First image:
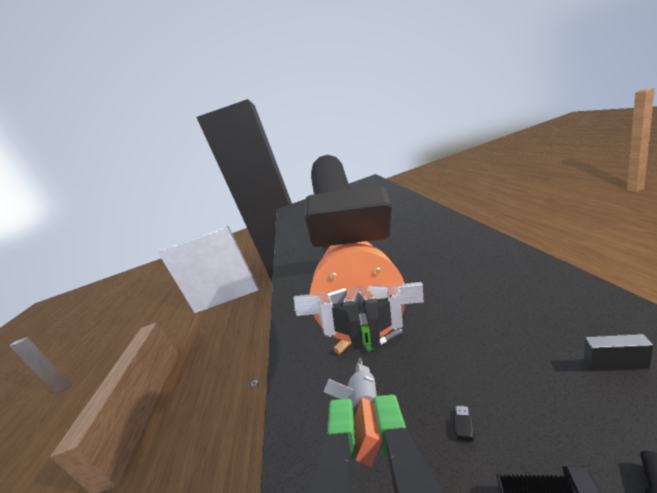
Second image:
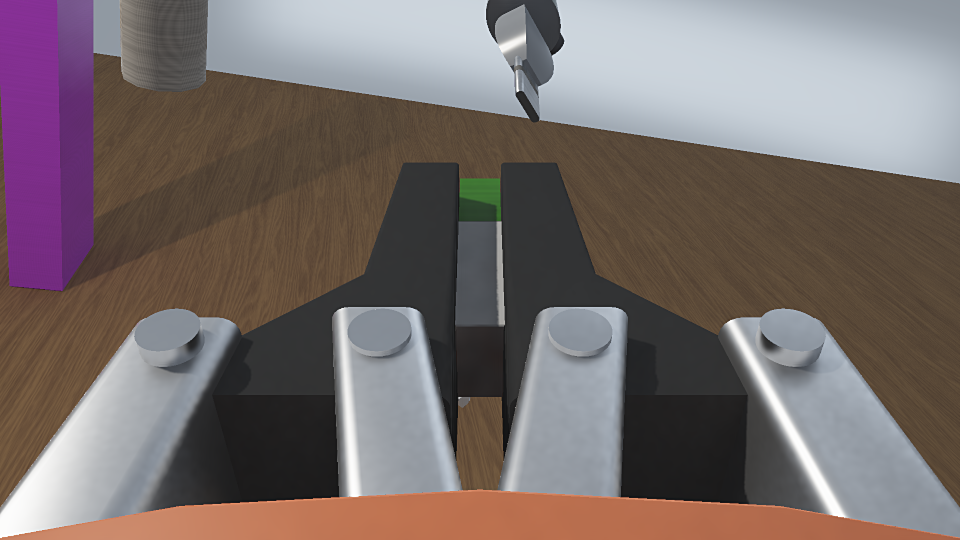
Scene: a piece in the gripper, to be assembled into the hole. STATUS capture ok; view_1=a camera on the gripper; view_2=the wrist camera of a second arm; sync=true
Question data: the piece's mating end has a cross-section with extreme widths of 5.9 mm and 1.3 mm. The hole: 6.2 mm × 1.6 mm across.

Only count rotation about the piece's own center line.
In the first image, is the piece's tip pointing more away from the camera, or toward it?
Away
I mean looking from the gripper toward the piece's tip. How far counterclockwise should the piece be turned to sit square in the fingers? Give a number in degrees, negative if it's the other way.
+29
